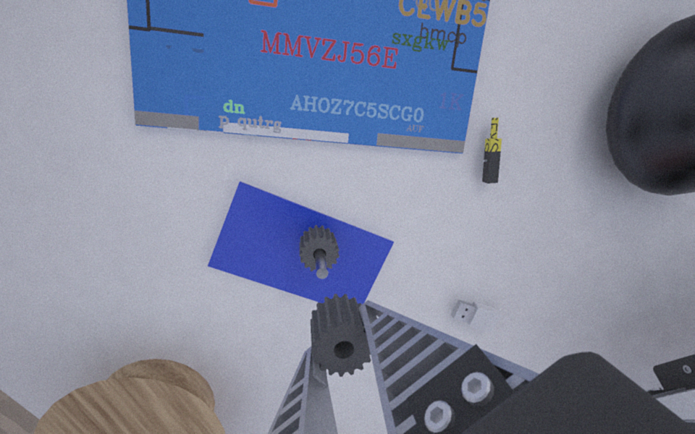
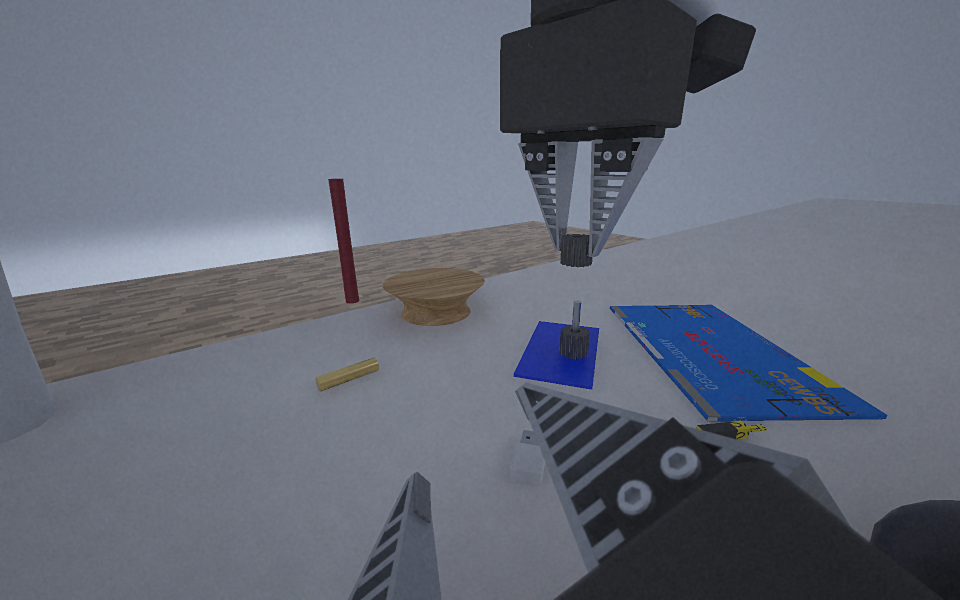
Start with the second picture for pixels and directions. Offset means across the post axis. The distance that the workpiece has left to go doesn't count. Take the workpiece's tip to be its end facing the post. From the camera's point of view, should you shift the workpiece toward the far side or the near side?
The far side

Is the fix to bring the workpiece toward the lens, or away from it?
Away from the lens, 5.4 mm.

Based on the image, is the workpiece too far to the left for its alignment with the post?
Yes

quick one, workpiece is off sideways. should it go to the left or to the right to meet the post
to the right

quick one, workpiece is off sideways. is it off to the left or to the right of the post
to the left
